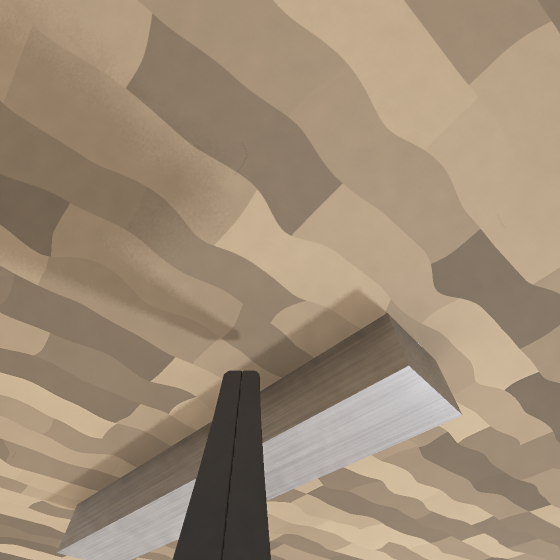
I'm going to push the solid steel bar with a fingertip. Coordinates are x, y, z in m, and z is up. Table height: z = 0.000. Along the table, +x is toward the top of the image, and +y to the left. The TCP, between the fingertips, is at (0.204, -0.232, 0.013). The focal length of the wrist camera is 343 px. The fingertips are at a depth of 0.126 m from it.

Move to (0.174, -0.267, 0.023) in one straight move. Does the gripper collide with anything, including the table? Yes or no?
Yes

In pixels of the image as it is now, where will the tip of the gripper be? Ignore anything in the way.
(334, 444)

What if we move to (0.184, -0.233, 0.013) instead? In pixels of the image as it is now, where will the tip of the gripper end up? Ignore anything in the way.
(248, 407)

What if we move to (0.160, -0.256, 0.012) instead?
(303, 437)

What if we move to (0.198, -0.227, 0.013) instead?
(230, 384)

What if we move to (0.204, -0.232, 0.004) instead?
(244, 355)

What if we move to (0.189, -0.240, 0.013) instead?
(266, 398)
